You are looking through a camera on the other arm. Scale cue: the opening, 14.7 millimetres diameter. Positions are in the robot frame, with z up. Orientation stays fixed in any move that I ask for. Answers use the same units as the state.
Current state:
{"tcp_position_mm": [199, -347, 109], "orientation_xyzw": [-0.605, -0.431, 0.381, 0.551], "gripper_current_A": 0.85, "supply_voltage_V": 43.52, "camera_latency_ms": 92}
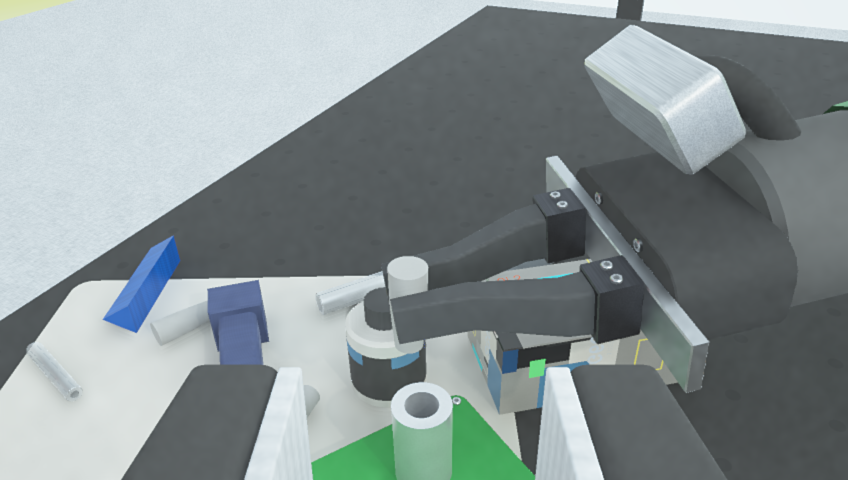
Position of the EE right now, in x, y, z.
[199, -347, 109]
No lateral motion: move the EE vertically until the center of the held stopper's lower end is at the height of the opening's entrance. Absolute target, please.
[199, -347, 80]
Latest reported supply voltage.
43.52 V
